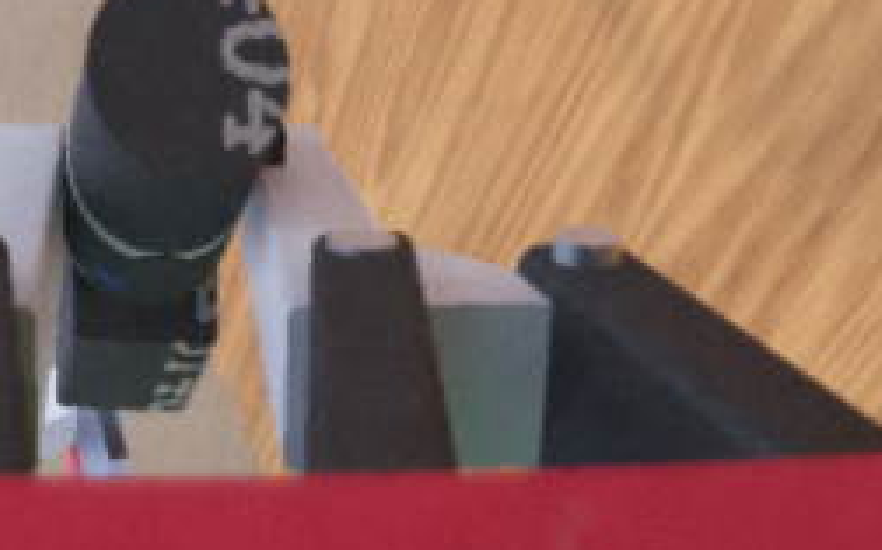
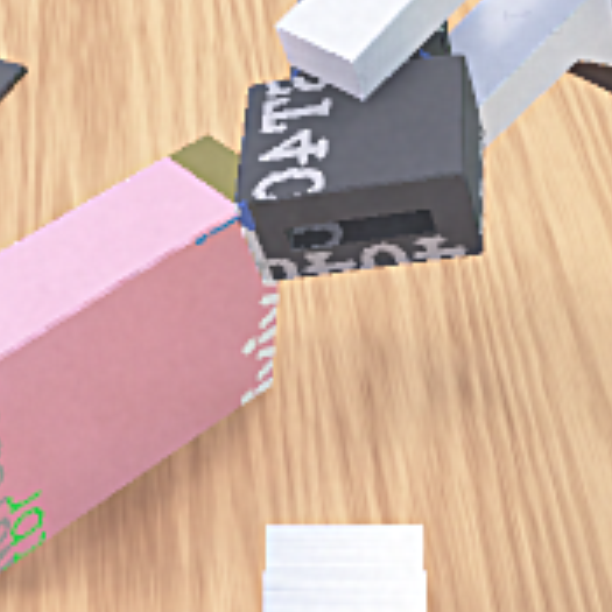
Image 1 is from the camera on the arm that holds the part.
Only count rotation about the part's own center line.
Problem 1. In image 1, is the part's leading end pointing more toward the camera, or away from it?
Away
